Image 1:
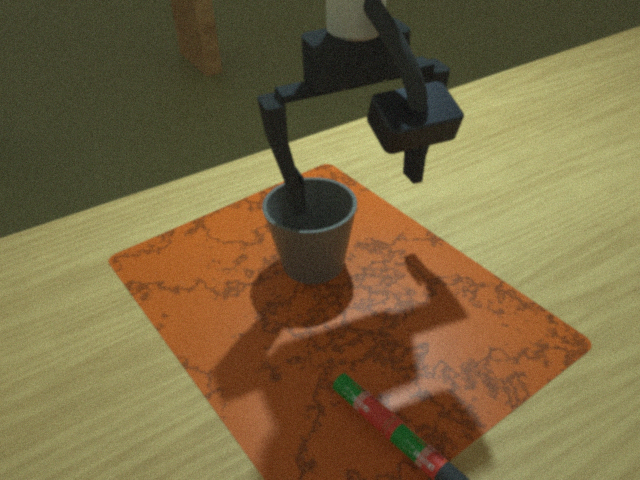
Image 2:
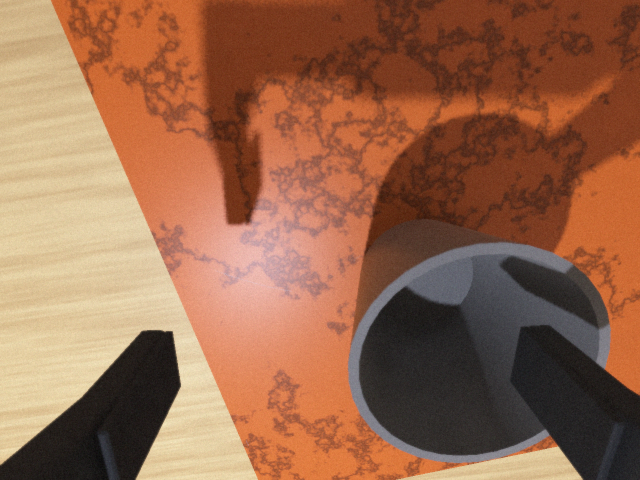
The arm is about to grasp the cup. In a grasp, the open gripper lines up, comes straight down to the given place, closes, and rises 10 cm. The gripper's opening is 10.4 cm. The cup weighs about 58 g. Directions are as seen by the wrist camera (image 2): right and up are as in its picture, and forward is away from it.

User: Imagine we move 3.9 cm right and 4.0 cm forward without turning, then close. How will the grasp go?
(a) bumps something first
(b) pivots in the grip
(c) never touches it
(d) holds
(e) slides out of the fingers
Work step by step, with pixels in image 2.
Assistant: Open fingertips: (308, 328) and (555, 324)
Their height above the table: 3.6 cm
Way in: clear.
The fingers overlap it by 3.4 cm from their tips.
Width at the pads: 8.3 cm
Once gripped, the pads press on it head-on.
Weight: about 58 g
Center of mass: (439, 306), 0.7 cm horizontally from the middle of where it's gripped
The pads can hold that.
Answer: d
